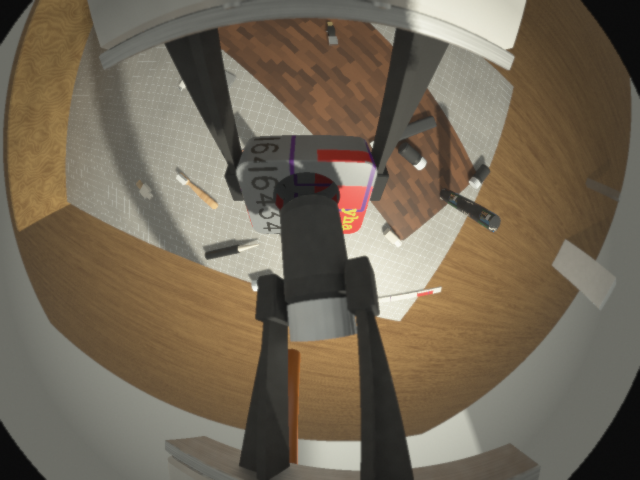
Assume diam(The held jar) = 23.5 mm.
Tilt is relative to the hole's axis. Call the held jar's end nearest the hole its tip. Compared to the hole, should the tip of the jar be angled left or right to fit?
Right.
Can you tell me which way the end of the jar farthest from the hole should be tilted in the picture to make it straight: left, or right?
Left
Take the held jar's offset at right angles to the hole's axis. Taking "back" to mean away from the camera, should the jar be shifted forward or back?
forward
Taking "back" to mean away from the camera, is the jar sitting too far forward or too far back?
too far back
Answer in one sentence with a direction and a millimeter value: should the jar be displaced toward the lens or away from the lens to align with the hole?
It should be displaced 3.6 mm toward the lens.
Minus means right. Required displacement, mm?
0.9 mm
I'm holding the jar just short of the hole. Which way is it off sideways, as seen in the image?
Right.
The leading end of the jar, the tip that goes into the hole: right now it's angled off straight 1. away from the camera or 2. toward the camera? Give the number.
2
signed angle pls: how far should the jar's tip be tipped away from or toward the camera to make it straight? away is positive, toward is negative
+10°
